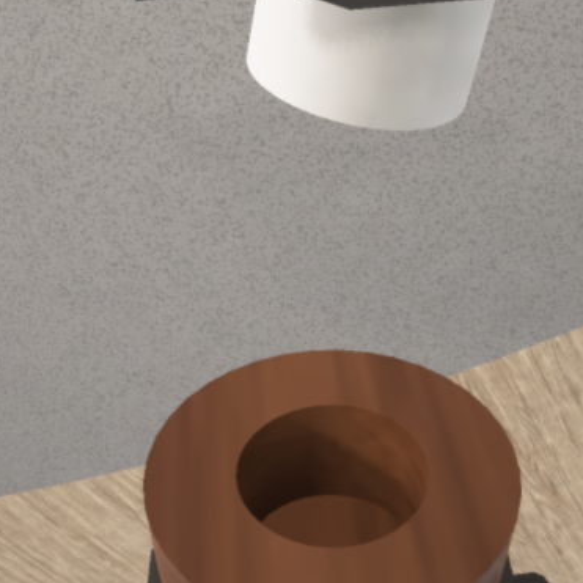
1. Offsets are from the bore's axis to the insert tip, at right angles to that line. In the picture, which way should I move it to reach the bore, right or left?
left
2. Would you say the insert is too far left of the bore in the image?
No
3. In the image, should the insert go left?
Yes
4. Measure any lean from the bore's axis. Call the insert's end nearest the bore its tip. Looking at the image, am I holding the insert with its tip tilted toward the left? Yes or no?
Yes
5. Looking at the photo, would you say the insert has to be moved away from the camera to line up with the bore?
No
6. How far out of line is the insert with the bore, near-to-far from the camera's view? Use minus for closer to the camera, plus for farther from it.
+1.6 mm
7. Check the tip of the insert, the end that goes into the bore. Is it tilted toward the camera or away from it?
Away from it
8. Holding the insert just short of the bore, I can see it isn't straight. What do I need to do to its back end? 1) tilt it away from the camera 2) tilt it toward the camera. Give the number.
1
